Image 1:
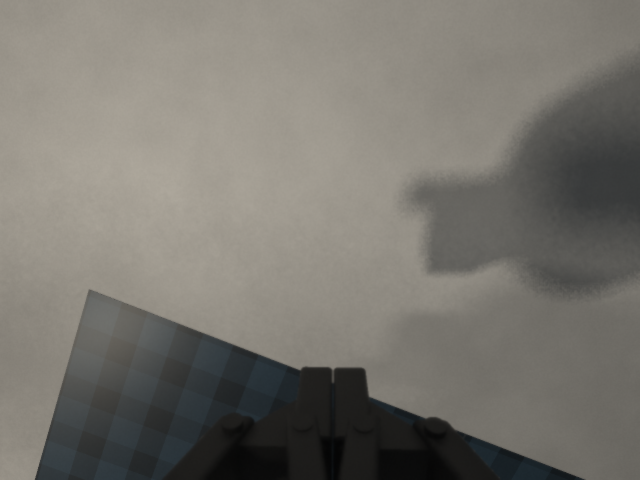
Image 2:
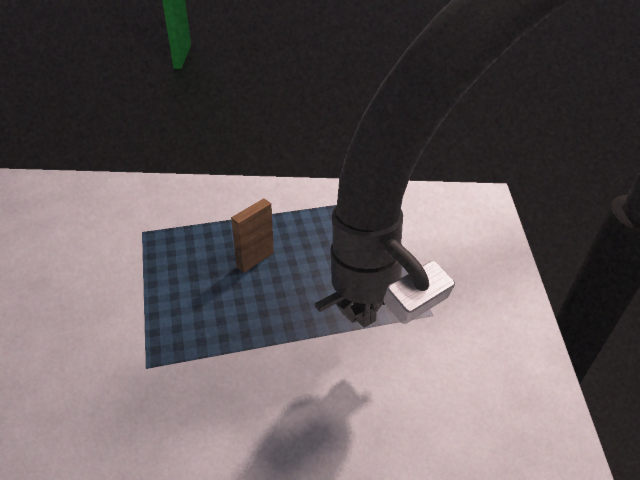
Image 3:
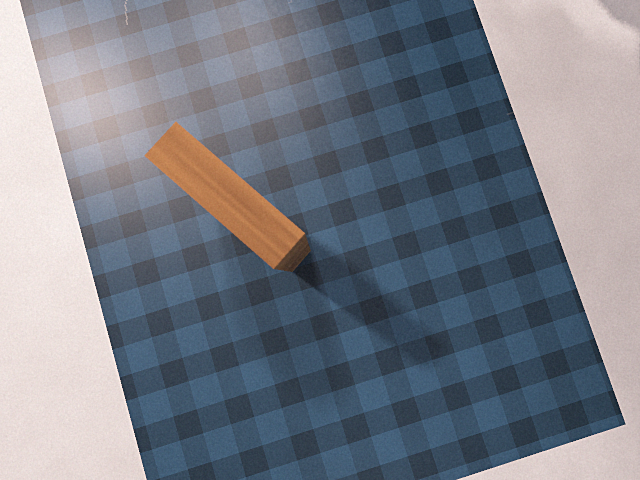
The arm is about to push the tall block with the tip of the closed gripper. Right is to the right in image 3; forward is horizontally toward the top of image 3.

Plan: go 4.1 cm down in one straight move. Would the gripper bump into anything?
No
